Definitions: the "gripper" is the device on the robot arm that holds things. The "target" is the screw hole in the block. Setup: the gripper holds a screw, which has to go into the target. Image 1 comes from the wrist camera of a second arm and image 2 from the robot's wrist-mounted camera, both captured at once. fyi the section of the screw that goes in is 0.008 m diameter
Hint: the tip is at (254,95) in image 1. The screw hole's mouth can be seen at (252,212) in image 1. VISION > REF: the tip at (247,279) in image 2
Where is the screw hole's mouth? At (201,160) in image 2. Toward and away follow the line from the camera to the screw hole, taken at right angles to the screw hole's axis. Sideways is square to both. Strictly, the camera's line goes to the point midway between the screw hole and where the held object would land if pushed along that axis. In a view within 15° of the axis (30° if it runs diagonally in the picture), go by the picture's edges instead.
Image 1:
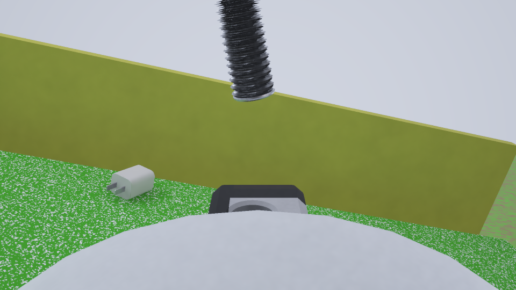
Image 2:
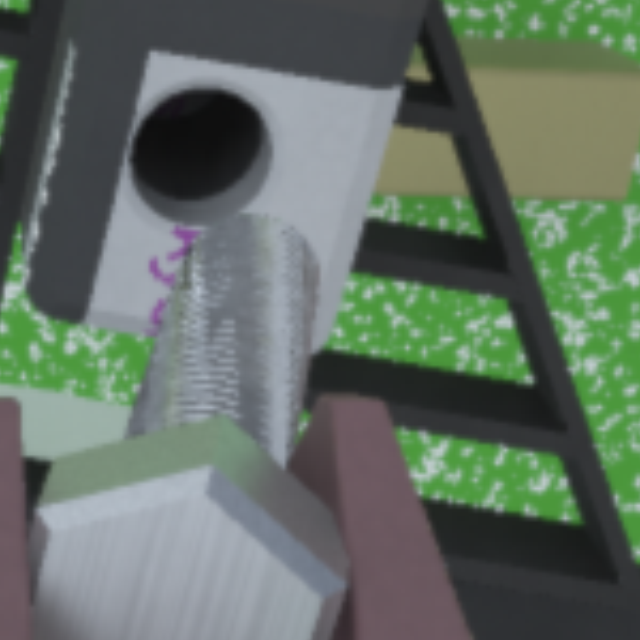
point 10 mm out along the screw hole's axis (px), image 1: (251,167)
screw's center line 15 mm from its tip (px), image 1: (238,10)
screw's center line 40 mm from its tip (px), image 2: (179,576)
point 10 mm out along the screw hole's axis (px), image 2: (215,206)
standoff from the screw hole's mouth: 24.1 mm
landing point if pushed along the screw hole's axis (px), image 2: (209,158)
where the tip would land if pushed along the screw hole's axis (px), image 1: (254,212)

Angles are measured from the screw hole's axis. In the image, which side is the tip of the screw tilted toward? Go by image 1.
Right

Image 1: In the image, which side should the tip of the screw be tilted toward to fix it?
Left
